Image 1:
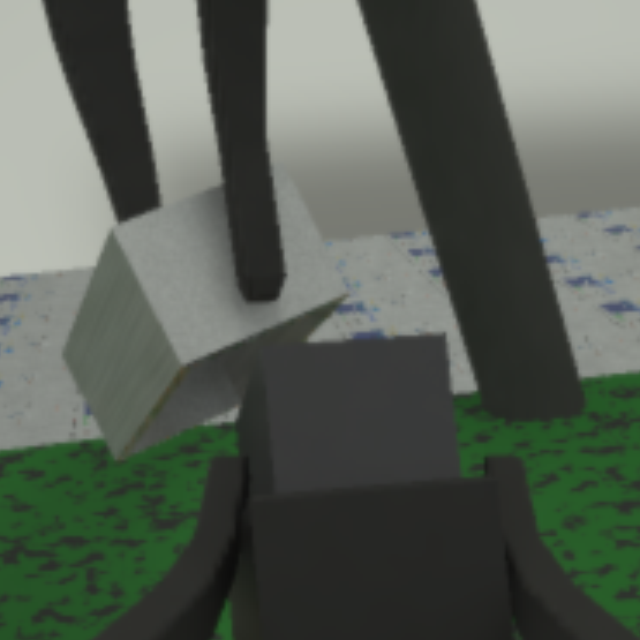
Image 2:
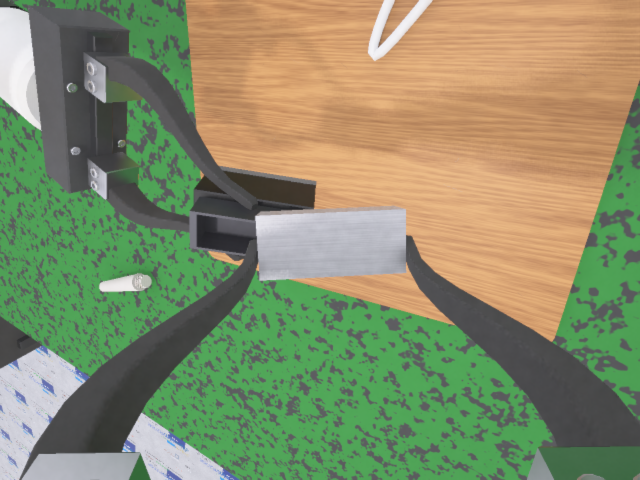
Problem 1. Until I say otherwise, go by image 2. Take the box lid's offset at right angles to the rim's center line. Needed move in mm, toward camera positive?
-10.8 mm
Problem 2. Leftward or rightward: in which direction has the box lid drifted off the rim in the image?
Rightward
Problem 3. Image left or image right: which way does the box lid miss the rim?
Image right
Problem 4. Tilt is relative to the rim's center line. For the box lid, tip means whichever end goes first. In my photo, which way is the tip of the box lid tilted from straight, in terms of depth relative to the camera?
Away from the camera
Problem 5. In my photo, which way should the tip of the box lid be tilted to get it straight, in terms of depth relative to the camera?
Toward the camera
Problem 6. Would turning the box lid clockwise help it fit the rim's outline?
Yes.
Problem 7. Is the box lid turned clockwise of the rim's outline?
No.
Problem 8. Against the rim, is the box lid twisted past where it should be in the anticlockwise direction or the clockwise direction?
anticlockwise
